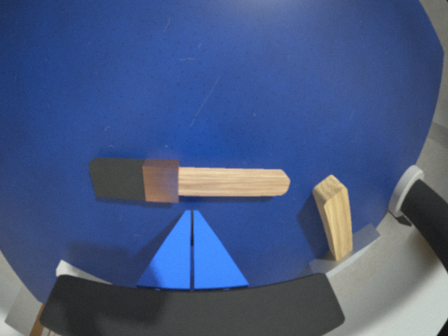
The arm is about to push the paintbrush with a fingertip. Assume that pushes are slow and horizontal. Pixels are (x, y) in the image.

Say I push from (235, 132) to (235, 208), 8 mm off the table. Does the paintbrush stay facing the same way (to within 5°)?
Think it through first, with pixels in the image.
In the image, it goes mostly down.
The center of mass is at (179, 181).
The push's line passes right of the center of mass.
Pushing down, right of the center of mass, turns it clockwise.
Answer: No
